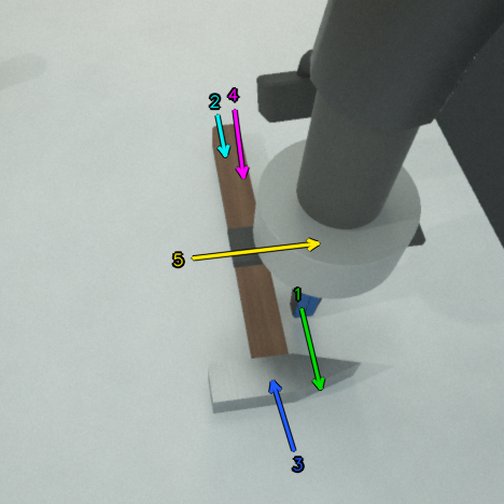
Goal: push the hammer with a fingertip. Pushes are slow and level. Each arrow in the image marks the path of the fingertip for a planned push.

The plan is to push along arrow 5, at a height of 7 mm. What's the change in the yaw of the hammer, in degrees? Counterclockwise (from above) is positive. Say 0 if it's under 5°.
-37
